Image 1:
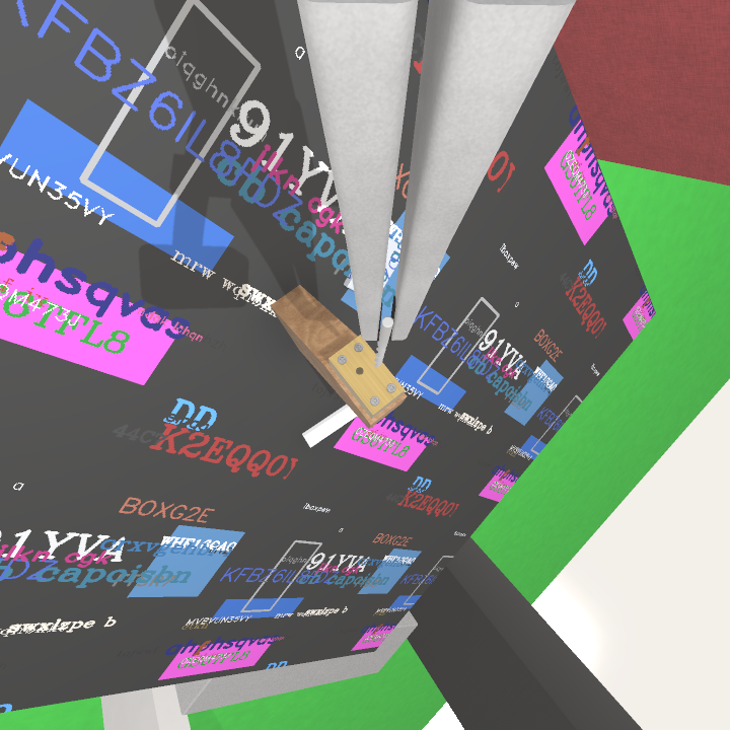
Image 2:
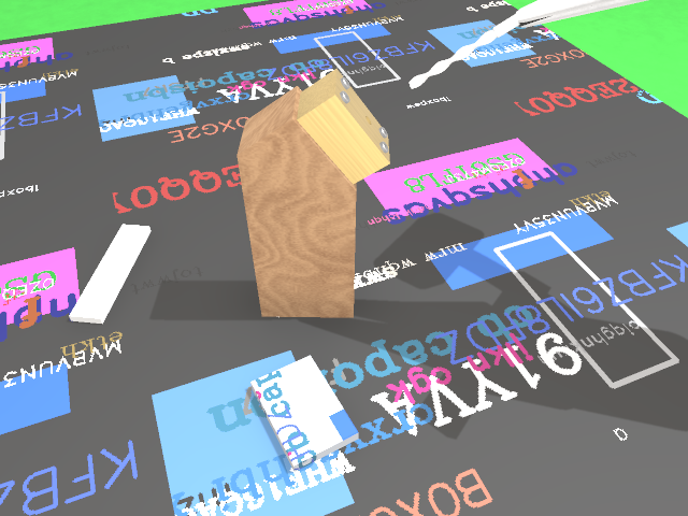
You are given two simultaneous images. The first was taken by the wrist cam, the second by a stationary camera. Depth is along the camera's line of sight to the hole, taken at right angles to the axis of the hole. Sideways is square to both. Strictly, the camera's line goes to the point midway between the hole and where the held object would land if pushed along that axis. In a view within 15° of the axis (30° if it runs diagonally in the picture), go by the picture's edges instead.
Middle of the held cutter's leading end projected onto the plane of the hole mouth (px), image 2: [360, 116]
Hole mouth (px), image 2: [368, 120]
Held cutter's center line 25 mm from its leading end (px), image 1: [380, 351]
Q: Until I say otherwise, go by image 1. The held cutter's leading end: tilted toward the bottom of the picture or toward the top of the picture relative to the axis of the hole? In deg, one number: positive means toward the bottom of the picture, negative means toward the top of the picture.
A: 0
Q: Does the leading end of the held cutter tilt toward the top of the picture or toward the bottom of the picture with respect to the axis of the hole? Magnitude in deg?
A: 0 degrees
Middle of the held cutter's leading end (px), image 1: [377, 363]
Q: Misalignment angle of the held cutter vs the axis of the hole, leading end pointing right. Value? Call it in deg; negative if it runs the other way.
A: 0
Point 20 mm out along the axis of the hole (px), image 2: [407, 96]
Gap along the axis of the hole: 25 mm
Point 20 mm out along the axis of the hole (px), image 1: [360, 362]
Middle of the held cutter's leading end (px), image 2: [410, 85]
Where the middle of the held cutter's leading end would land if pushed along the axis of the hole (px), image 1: [375, 373]
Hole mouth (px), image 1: [359, 371]
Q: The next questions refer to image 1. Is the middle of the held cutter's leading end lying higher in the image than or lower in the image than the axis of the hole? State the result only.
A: Lower
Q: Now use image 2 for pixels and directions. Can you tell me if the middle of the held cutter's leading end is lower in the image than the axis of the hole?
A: No
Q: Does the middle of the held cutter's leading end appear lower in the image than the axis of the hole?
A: No
